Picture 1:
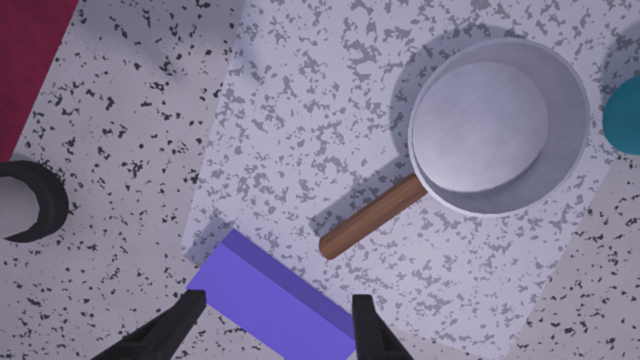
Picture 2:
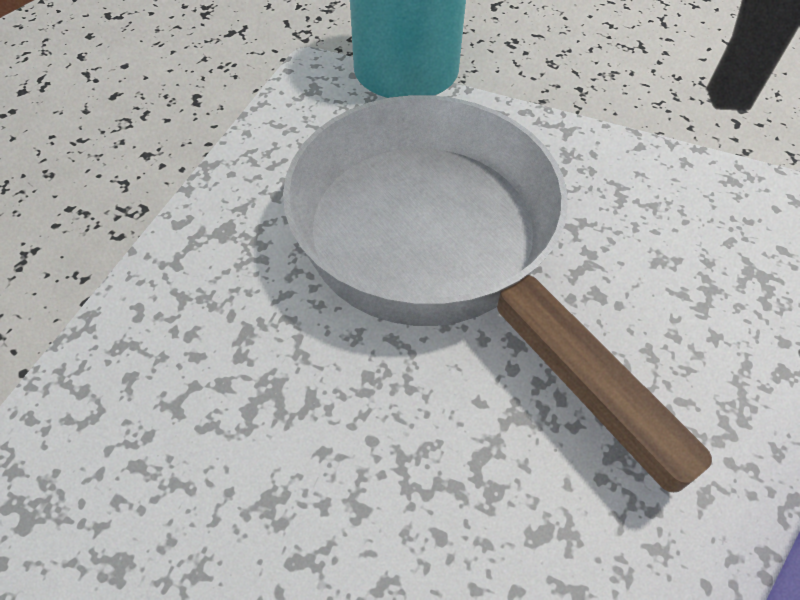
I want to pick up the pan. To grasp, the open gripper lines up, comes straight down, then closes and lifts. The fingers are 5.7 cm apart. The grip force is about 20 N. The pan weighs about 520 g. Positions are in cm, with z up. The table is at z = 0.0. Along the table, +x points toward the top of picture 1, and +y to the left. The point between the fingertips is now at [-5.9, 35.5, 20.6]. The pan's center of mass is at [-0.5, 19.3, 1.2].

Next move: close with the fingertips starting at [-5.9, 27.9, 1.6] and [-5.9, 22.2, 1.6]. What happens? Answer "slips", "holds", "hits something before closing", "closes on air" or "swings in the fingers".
hits something before closing
